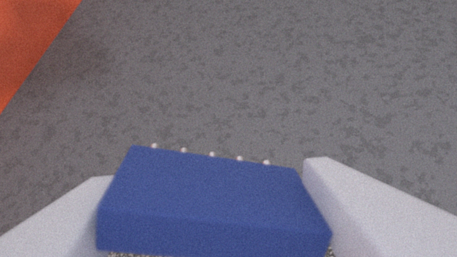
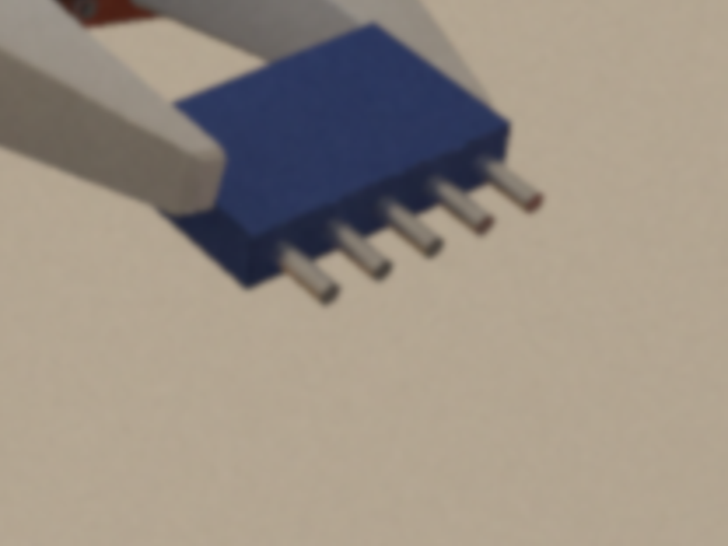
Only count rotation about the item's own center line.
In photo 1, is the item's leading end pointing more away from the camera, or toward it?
away
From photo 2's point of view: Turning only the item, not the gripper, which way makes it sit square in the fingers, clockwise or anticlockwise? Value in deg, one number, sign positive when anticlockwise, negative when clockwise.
-14
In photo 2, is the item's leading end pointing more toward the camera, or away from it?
toward
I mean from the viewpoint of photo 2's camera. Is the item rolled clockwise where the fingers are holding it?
no
